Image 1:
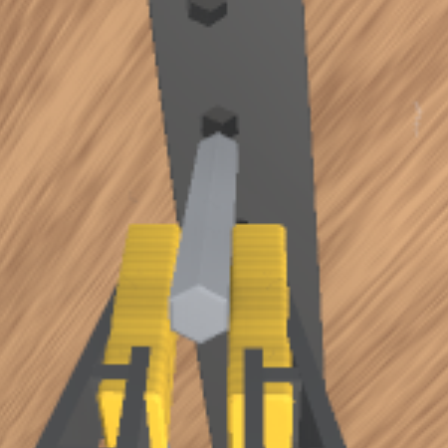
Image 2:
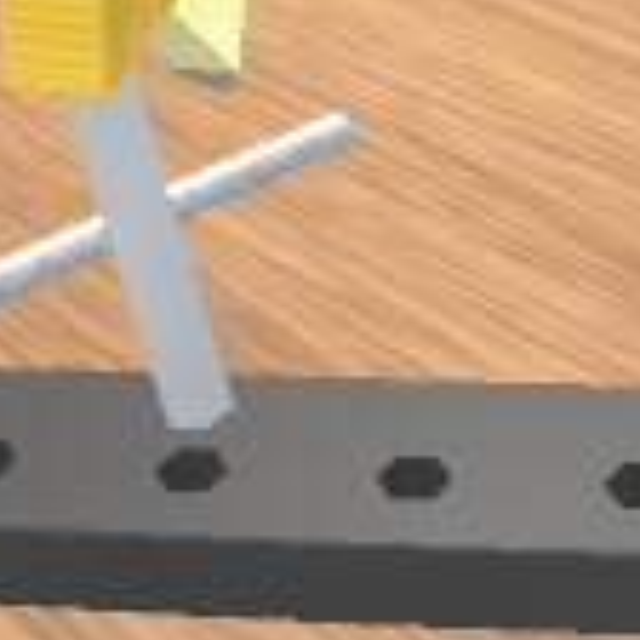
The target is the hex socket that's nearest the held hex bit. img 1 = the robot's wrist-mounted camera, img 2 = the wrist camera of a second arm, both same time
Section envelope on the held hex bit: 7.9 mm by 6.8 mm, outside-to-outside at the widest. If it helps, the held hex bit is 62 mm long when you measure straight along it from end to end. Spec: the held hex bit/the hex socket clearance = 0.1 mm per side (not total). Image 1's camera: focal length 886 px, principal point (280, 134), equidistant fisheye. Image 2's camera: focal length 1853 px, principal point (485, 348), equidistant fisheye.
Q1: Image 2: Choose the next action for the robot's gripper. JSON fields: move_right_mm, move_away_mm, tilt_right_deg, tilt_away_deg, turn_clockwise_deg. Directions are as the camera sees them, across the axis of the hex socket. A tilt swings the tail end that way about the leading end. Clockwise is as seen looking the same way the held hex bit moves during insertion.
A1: {"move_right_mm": -1.8, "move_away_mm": 0.6, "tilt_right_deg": 8, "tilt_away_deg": -3, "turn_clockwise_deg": -5}

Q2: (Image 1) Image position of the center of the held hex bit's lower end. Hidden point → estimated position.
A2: (218, 152)

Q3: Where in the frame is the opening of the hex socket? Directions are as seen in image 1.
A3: (218, 125)

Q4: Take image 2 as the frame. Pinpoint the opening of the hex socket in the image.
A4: (191, 470)

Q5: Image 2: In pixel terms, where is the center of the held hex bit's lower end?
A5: (200, 411)

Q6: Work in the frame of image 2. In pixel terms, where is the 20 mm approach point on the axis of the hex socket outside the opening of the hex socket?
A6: (167, 312)

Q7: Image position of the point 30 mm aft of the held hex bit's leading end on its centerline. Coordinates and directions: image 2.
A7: (118, 154)

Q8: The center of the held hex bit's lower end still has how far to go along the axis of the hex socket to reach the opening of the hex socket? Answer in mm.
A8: 8 mm

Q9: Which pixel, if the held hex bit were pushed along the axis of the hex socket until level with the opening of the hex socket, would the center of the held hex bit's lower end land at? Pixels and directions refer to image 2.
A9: (209, 470)

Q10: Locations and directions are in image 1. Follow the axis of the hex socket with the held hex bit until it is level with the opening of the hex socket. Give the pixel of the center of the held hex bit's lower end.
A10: (219, 134)

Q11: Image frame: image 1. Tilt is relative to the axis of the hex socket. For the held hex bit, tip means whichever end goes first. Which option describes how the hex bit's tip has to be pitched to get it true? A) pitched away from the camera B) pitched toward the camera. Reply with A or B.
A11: B
